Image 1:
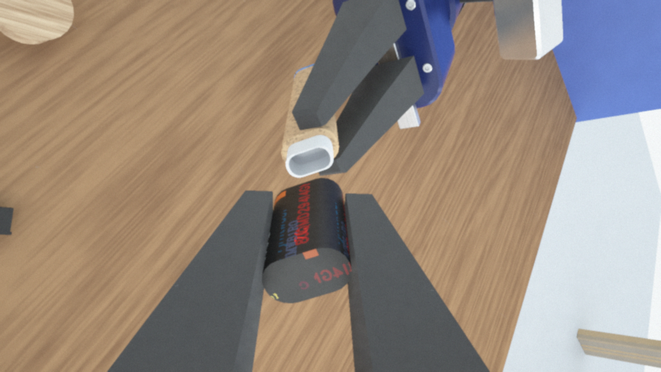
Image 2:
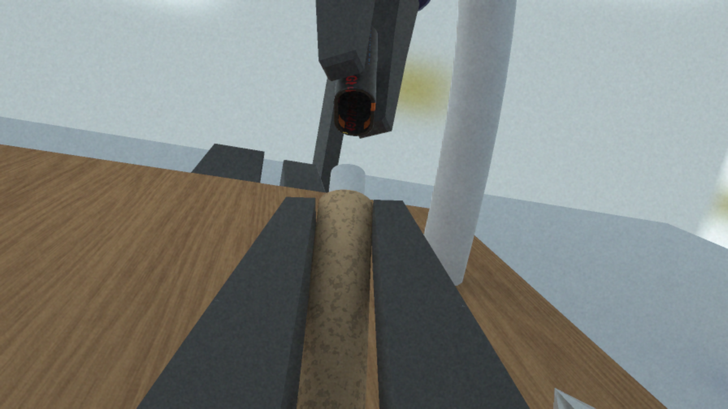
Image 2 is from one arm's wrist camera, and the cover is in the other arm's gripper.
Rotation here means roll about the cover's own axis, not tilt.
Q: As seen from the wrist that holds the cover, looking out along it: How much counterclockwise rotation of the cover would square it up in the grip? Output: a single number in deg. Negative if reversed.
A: -22
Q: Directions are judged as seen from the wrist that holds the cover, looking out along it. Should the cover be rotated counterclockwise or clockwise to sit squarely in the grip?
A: clockwise
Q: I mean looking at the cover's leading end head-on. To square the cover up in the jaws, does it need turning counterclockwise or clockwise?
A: counterclockwise
